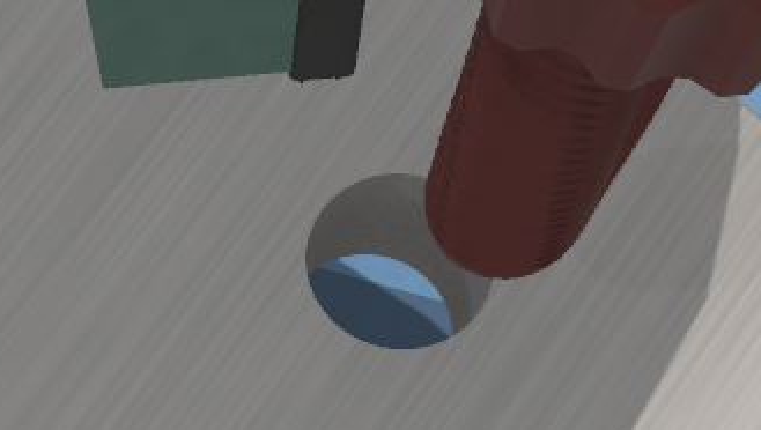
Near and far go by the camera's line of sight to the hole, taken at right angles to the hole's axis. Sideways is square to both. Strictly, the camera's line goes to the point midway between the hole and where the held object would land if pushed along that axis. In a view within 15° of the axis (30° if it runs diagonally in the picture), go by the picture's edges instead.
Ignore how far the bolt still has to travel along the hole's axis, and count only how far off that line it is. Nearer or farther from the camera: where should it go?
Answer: nearer
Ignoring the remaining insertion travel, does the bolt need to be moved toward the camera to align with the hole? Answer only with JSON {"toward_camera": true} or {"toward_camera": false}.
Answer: {"toward_camera": true}
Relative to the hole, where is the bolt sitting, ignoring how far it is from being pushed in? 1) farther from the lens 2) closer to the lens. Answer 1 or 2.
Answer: 1
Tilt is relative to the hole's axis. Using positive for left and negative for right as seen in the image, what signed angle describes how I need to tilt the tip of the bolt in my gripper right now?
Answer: 2°
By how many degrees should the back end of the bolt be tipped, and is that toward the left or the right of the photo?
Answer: 2°, toward the right.
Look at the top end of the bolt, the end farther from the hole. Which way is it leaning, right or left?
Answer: Left
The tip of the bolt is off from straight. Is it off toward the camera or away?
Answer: away
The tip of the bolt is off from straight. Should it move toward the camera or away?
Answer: toward
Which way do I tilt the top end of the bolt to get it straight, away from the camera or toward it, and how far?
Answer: Away from the camera, 8 degrees
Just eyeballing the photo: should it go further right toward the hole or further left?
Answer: It should go further left.
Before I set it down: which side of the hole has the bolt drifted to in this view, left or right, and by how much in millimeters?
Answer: Right, 3 millimeters
